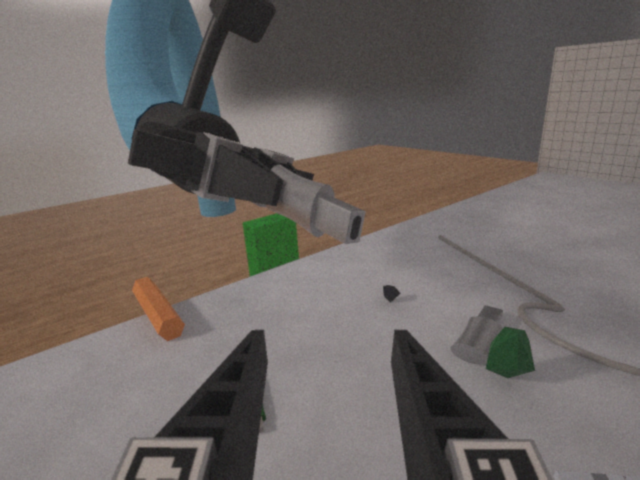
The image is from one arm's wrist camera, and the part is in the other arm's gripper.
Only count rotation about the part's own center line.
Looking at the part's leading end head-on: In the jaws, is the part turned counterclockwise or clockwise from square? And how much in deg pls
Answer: counterclockwise, 10°
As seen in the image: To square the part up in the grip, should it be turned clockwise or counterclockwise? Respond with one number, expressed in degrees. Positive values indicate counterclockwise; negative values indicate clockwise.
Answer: -10
